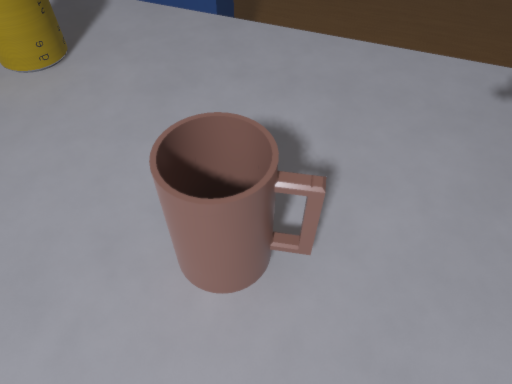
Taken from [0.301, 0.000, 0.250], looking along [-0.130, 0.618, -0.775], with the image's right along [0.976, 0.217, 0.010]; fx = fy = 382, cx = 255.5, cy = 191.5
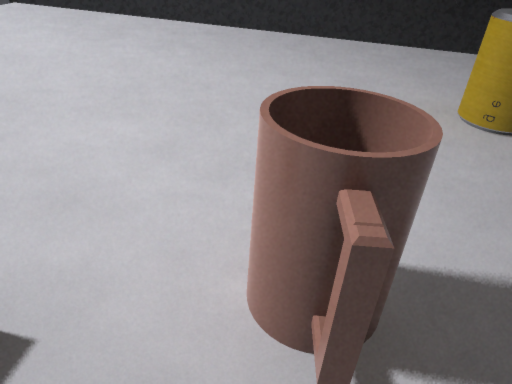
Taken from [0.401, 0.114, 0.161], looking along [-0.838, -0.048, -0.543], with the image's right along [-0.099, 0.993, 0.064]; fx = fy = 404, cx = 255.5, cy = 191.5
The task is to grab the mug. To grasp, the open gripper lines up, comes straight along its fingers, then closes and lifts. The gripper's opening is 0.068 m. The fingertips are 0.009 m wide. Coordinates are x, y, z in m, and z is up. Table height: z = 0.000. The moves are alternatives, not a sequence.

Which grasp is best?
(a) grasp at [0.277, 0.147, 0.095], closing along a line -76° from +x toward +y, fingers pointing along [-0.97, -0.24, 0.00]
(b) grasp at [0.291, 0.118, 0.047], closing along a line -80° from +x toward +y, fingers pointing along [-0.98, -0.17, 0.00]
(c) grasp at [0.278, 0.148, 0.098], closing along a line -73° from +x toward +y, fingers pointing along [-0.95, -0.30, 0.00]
(b)

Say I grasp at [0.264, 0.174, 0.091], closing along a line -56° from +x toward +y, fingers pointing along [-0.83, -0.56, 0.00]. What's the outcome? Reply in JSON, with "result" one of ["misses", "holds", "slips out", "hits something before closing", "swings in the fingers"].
{"result": "hits something before closing"}

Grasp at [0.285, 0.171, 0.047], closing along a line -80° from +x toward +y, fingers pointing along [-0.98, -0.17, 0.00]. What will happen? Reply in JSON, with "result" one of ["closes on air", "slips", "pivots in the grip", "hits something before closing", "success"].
{"result": "hits something before closing"}
